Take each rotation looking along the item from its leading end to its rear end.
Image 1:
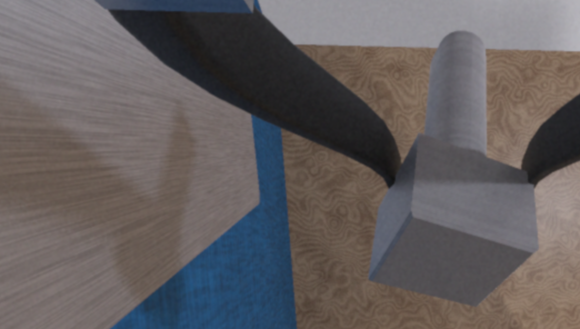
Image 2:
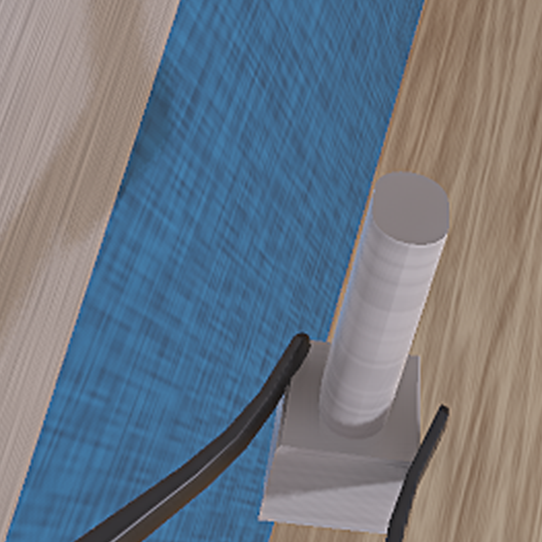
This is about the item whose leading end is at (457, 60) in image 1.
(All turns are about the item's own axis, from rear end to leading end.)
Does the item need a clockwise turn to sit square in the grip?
Yes

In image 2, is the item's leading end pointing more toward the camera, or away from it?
Toward

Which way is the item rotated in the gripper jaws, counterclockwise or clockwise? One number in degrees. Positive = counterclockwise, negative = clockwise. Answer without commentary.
24
